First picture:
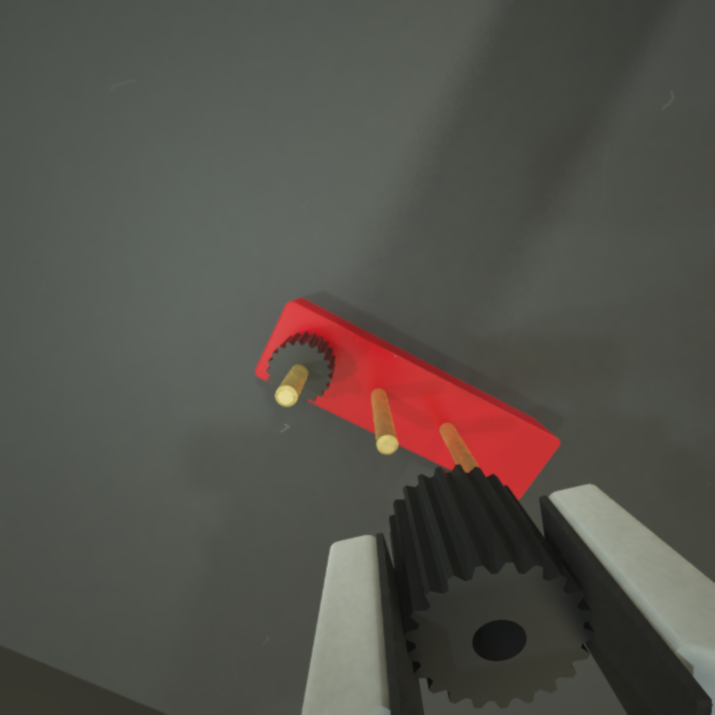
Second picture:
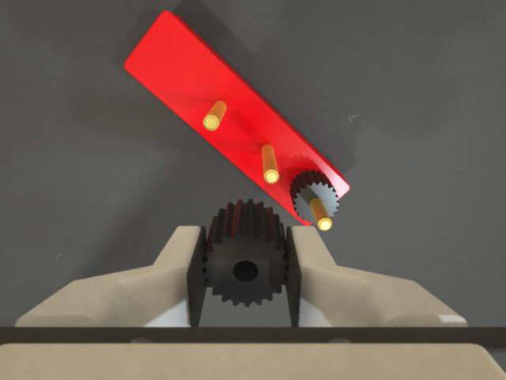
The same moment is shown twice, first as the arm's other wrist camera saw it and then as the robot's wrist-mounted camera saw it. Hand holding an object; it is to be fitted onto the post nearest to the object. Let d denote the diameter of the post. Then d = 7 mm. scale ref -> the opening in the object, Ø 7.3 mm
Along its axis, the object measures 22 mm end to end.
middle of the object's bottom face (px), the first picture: [453, 522]
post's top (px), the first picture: [387, 446]
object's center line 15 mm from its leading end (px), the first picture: [480, 591]
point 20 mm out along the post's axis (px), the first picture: [394, 484]
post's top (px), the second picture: [271, 177]
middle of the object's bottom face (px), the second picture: [246, 232]
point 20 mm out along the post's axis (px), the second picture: [274, 194]
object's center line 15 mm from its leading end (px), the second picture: [246, 256]
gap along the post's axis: 42.7 mm
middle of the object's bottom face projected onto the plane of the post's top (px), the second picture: [248, 186]
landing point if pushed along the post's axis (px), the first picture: [416, 426]

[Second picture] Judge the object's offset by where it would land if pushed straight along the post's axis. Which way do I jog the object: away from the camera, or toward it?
toward

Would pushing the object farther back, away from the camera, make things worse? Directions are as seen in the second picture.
Yes
